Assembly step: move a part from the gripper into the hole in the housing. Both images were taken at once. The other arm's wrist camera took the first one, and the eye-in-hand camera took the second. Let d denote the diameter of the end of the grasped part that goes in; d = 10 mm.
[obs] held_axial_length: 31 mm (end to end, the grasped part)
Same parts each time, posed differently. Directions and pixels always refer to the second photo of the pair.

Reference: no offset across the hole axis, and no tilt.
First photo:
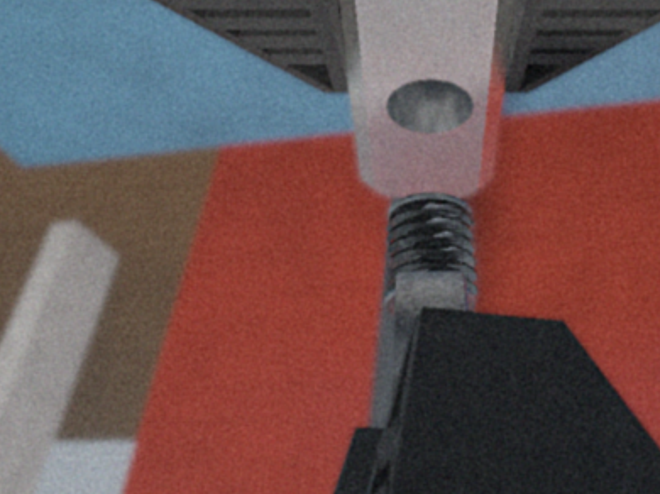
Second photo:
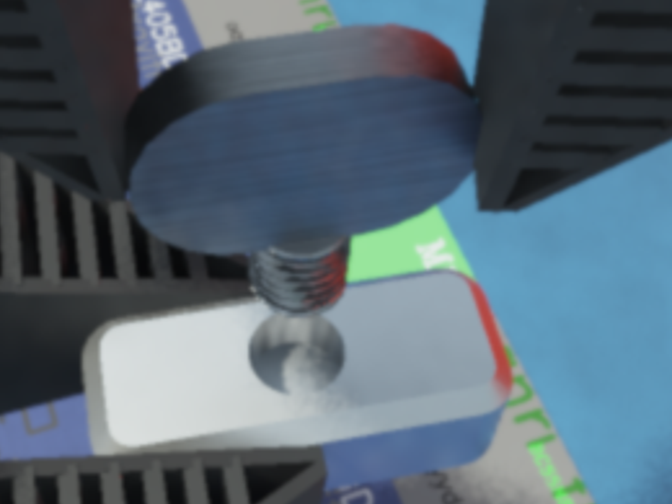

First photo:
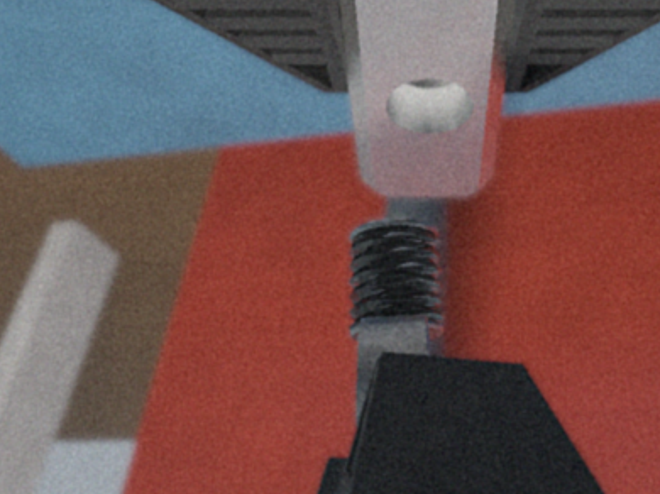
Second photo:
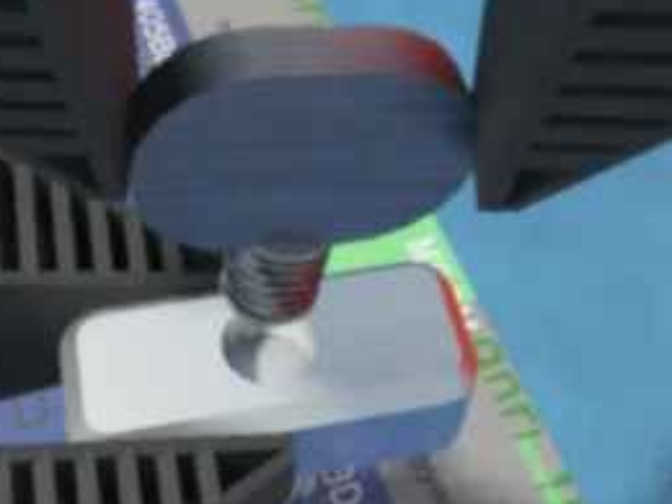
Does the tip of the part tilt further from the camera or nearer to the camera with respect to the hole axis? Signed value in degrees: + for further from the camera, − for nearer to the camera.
-5
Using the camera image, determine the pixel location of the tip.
(268, 288)
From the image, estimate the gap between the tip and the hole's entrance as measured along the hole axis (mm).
18 mm

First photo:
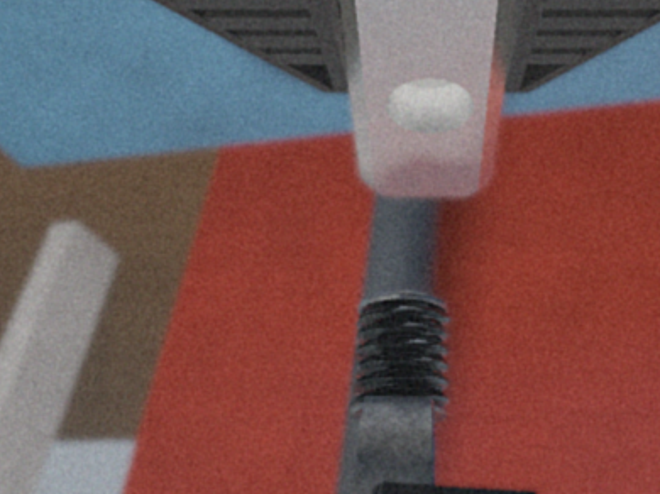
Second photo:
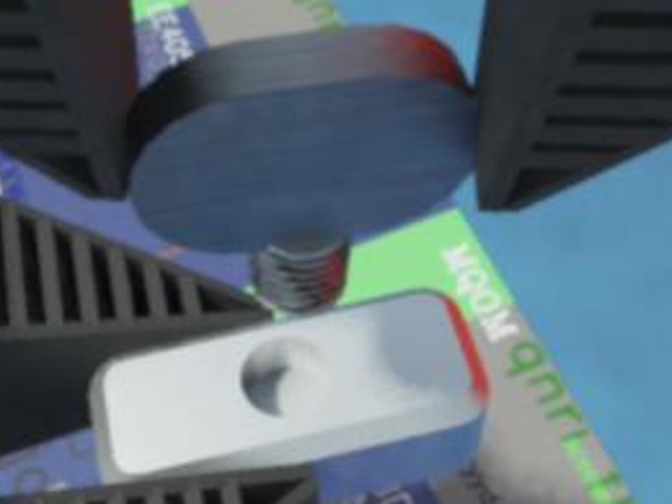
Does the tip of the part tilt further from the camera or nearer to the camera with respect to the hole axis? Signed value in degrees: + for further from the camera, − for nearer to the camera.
1
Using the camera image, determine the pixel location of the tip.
(298, 277)
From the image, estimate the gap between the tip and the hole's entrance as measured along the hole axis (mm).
25 mm
